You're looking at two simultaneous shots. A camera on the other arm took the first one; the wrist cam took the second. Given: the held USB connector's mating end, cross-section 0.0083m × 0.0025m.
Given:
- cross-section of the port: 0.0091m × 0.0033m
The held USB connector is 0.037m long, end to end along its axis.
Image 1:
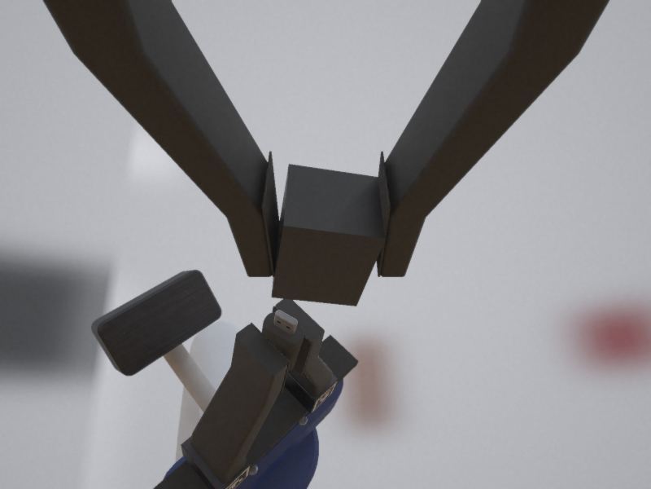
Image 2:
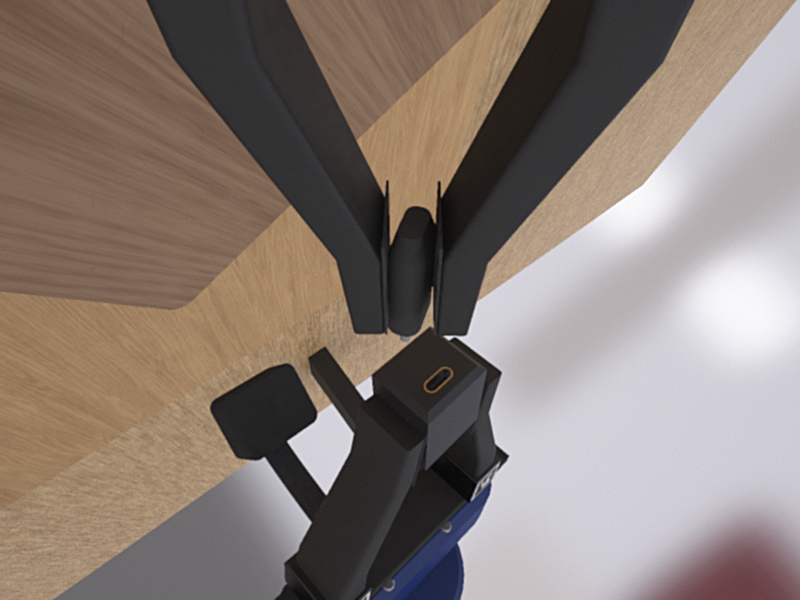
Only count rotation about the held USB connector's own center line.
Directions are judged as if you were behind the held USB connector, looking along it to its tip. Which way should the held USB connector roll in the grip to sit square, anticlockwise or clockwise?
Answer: anticlockwise
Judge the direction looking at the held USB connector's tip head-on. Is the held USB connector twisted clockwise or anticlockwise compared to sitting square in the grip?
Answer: anticlockwise
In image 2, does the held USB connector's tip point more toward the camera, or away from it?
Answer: away
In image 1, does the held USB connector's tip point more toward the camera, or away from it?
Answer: toward
